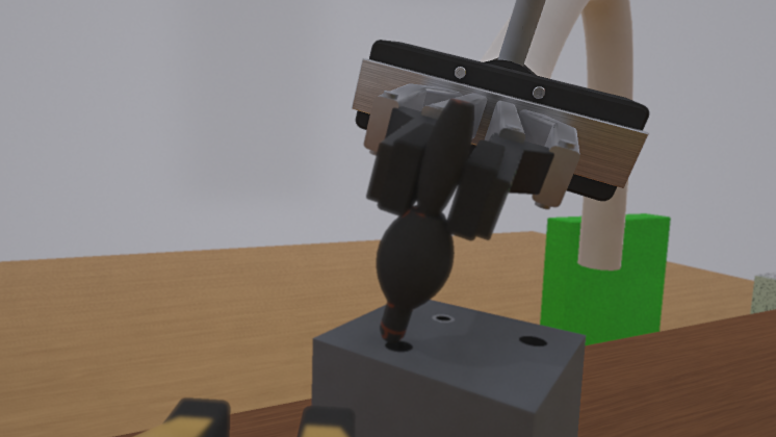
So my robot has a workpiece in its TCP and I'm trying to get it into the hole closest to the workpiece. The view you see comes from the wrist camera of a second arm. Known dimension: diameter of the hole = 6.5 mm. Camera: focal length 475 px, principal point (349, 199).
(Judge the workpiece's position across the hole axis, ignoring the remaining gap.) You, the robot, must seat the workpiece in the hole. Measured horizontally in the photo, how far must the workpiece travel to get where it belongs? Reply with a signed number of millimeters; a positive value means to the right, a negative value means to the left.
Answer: +2 mm
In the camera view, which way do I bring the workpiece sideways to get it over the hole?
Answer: To the right
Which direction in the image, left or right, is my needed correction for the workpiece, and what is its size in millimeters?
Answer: Right, 2 mm
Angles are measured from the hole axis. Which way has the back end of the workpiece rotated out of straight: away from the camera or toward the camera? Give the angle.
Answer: Toward the camera, 13.9°
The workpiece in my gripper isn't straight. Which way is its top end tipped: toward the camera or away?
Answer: Toward the camera.
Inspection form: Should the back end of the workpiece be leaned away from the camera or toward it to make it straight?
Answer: The back end should be leaned 13.9° away from the camera.
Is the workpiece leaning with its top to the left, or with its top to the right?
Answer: Top to the right
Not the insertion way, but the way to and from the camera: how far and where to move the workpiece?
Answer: 1 mm closer to the camera
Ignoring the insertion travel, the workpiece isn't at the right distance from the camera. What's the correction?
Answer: Bring it closer to the camera.
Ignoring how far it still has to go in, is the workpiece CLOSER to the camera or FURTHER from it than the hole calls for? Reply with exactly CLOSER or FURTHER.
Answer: FURTHER
